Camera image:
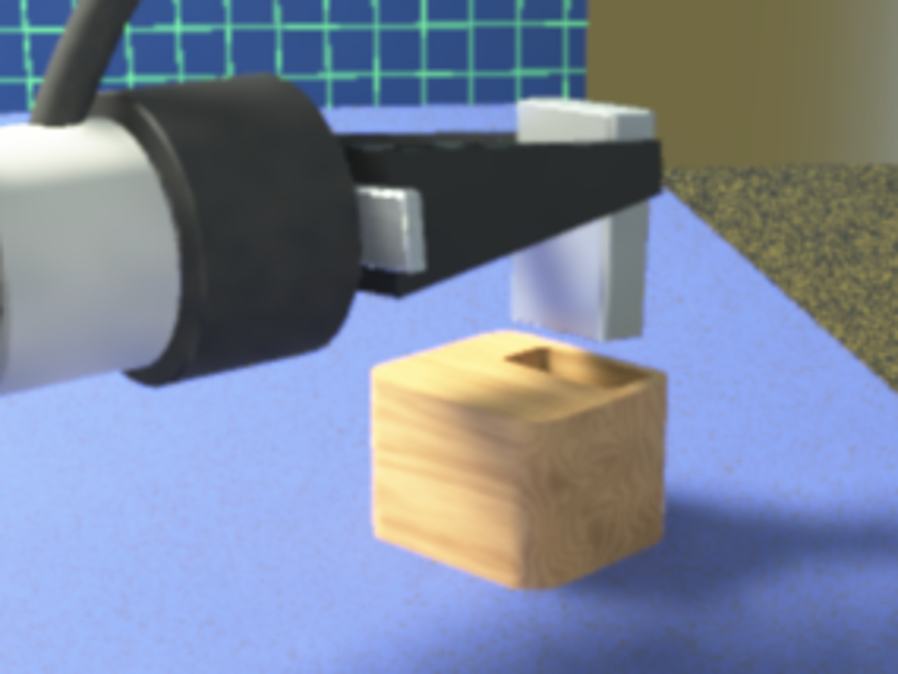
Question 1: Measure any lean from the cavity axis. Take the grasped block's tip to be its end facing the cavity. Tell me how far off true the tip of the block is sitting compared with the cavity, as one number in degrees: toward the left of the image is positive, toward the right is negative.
1.6°
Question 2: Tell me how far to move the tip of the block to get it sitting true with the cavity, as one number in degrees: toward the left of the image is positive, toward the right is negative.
-1.6°
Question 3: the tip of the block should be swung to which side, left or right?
right
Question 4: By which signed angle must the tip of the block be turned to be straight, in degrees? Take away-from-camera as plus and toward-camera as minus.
+4.7°
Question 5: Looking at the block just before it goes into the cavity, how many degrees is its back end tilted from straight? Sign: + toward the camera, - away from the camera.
-4.7°
